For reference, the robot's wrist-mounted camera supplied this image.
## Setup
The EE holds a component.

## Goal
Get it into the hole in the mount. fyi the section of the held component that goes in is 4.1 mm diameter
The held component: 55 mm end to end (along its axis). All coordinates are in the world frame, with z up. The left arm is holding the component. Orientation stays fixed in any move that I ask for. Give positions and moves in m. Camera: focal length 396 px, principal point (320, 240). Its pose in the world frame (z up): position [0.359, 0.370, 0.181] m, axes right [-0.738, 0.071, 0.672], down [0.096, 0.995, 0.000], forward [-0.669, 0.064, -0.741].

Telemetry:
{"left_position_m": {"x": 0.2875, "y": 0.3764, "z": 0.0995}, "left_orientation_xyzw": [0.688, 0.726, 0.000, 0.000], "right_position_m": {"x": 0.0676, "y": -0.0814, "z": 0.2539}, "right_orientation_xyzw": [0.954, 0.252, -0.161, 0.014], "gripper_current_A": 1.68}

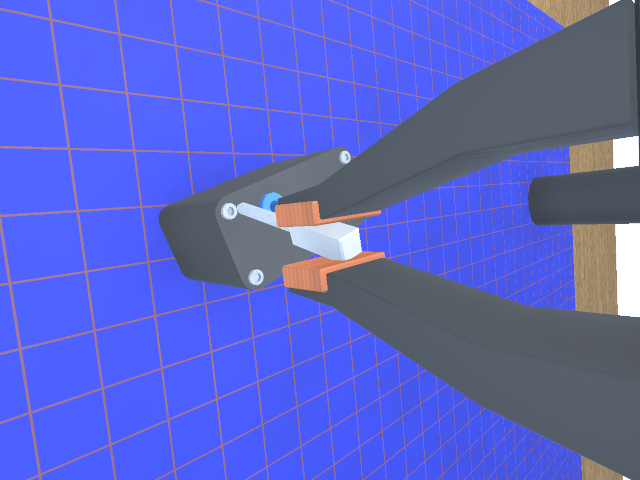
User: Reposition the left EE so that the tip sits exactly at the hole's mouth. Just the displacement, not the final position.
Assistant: {"x": -0.0176, "y": 0.0004, "z": -0.0031}
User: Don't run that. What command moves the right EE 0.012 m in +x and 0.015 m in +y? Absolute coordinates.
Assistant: {"x": 0.0796, "y": -0.0664, "z": 0.2539}
